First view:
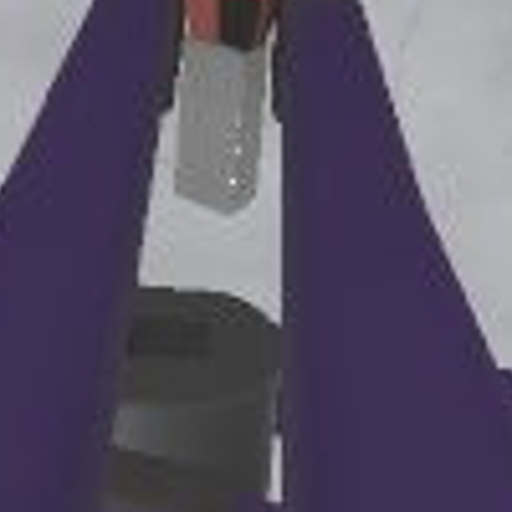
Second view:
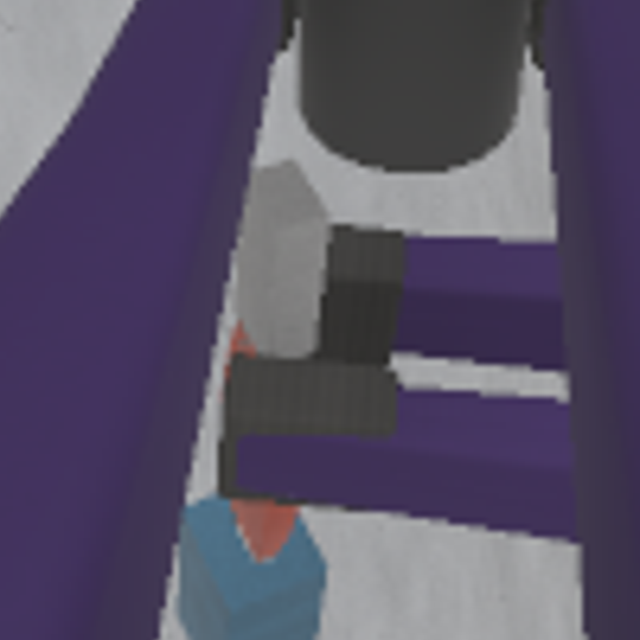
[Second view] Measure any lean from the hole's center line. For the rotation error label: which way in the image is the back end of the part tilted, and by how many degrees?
Left, 4°
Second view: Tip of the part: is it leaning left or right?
Right.
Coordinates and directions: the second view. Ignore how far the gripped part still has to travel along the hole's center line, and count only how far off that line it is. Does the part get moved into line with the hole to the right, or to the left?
right
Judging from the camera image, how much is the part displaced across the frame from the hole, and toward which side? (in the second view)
9.5 mm toward the left
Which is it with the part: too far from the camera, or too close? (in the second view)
Too close to the camera, 3.7 mm.
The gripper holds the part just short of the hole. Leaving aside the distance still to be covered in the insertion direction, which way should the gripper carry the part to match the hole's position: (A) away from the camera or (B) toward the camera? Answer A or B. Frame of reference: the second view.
A
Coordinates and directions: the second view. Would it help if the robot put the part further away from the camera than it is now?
Yes
